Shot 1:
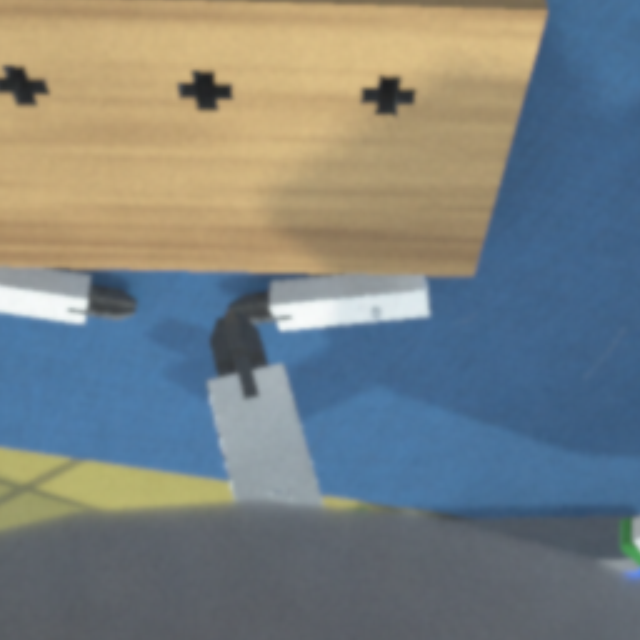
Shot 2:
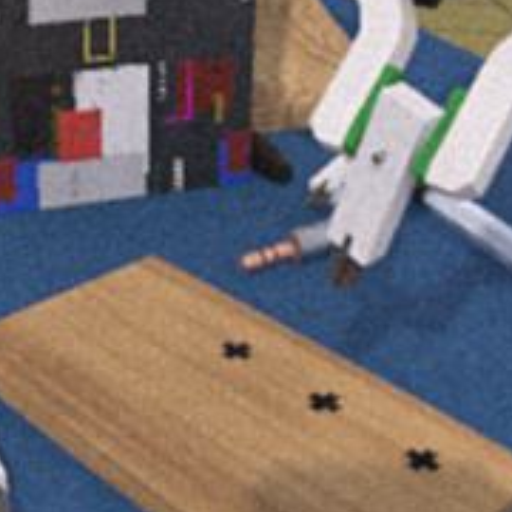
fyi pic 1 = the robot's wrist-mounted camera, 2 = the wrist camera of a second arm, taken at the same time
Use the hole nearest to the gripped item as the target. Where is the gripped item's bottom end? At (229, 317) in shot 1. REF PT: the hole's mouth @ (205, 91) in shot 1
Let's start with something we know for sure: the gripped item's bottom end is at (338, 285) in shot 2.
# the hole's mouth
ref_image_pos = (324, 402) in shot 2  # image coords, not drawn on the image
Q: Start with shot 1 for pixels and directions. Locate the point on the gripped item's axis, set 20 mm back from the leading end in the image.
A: (274, 488)
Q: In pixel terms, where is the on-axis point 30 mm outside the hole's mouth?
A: (181, 305)
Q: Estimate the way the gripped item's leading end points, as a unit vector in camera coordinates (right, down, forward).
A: [-0.28, -0.82, 0.50]
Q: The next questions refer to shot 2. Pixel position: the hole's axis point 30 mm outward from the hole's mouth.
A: (341, 250)
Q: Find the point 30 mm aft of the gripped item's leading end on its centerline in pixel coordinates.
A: (403, 126)
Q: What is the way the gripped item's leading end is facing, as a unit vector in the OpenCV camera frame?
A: [-0.19, 0.68, 0.71]
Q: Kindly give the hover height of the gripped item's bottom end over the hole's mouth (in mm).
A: 28 mm
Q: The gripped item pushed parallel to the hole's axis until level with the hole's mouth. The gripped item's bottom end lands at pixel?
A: (321, 426)
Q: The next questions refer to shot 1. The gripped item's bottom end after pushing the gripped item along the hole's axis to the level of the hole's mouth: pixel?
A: (244, 126)
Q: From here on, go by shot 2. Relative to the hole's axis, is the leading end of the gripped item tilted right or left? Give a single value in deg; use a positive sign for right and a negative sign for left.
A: -13
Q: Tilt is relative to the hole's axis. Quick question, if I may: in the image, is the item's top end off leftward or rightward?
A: It is off 13° rightward.
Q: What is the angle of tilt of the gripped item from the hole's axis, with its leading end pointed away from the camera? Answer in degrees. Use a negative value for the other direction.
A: +10
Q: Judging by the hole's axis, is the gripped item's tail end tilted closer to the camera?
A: Yes
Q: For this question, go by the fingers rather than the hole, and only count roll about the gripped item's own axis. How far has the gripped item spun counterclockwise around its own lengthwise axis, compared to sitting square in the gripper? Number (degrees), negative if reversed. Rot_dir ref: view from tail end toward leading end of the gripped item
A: 0
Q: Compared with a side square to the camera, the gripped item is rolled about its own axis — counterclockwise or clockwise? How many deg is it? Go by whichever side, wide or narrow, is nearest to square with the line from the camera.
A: Hard to tell from this view: somewhere between 42° clockwise and 4° clockwise. I'd look again from closer, or from another side.
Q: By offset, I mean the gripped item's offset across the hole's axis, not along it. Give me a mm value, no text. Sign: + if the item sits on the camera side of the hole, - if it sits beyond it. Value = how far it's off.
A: 7
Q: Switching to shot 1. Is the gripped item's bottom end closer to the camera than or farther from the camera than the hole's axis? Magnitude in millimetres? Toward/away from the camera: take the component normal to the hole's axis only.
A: Farther, 5 mm
